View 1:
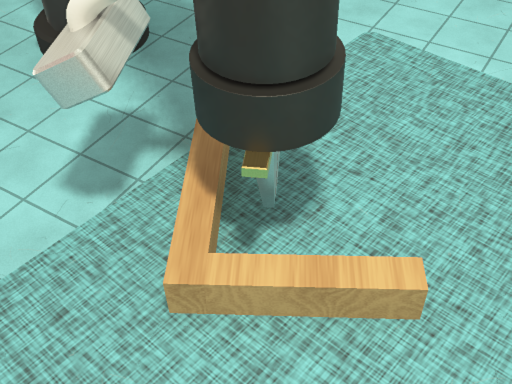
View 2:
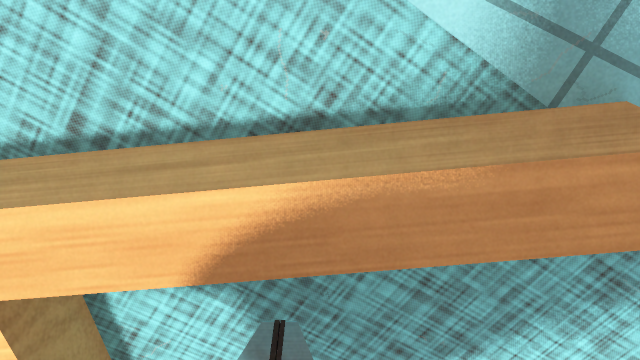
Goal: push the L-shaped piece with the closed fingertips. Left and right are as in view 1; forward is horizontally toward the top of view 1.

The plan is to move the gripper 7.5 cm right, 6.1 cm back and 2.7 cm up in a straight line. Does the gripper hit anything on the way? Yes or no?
No
